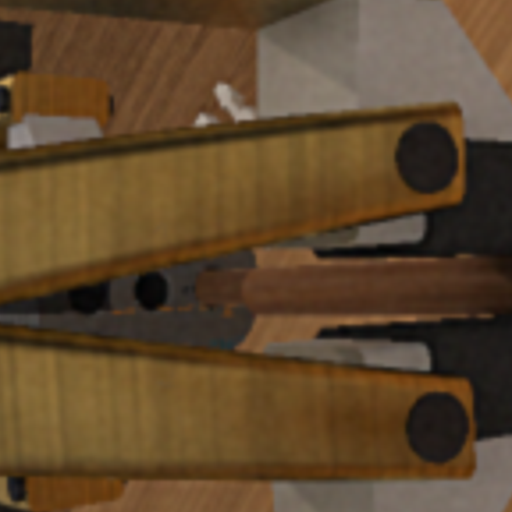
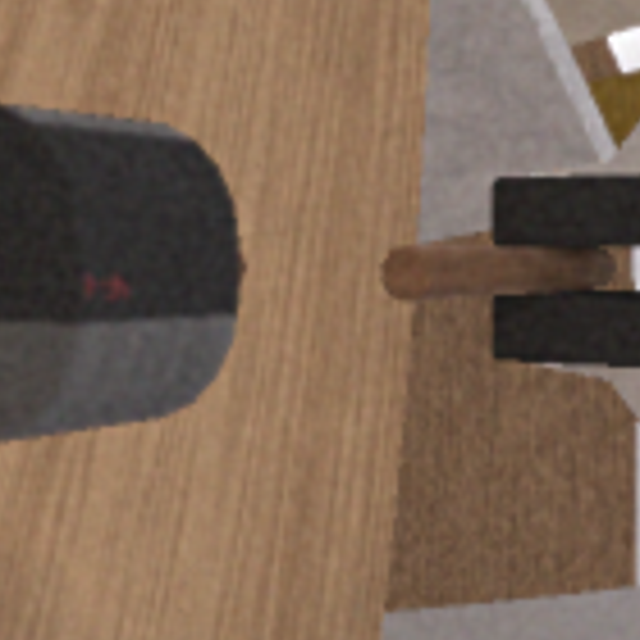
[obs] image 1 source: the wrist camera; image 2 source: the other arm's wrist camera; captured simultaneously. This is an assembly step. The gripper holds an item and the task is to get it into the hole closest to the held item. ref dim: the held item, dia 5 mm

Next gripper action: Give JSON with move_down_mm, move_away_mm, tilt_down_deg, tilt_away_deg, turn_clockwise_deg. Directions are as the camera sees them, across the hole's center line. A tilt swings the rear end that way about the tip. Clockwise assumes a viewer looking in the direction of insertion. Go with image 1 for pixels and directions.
{"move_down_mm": -0.4, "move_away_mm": 0.0, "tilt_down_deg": 0, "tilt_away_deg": 0, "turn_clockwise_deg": 0}
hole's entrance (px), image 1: [89, 293]
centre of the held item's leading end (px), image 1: [259, 291]
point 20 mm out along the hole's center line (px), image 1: [163, 291]
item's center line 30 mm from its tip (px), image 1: [460, 286]
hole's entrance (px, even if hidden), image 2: [136, 274]
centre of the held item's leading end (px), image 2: [404, 273]
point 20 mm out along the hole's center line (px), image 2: [291, 271]
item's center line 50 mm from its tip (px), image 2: [584, 268]
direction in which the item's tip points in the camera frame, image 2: [-0.66, 0.00, -0.75]
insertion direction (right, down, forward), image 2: [-0.66, 0.00, -0.75]
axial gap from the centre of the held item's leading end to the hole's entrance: 40.2 mm
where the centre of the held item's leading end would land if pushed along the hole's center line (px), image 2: [136, 279]
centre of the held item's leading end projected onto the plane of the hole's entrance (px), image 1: [89, 296]
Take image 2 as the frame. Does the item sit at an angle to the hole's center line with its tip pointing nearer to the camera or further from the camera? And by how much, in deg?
0°
